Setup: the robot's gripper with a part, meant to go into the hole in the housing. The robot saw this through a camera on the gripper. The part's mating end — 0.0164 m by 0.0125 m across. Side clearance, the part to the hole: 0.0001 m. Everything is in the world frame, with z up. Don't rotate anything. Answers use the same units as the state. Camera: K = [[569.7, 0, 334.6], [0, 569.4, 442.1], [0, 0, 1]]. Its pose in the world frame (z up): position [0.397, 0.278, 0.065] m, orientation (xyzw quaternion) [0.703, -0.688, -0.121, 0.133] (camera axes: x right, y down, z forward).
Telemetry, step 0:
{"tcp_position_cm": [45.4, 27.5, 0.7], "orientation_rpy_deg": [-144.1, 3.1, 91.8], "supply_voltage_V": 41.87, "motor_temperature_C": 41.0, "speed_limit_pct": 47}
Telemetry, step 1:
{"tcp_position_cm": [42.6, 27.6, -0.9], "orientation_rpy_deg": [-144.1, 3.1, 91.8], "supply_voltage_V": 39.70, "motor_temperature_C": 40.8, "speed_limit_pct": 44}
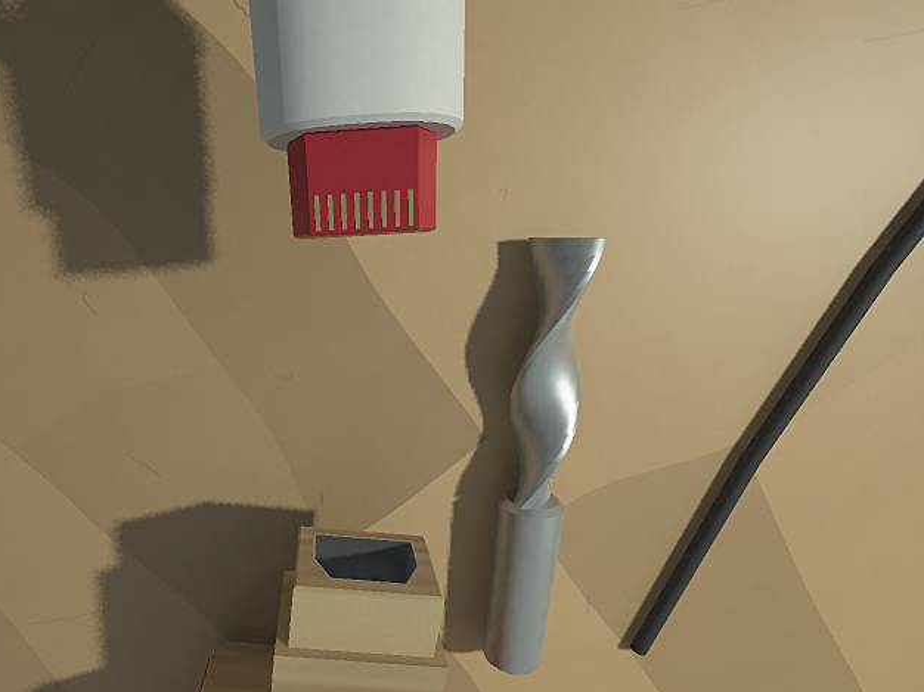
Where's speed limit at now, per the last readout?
44%
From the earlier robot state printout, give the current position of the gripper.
[42.6, 27.6, -0.9]
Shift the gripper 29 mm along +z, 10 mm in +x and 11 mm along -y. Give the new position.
[43.6, 26.5, 2.0]
